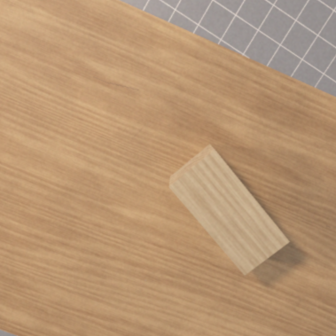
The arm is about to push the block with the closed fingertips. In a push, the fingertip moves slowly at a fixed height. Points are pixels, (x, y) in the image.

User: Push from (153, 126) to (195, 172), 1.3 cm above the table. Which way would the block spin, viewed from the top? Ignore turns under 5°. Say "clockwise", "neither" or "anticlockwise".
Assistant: neither
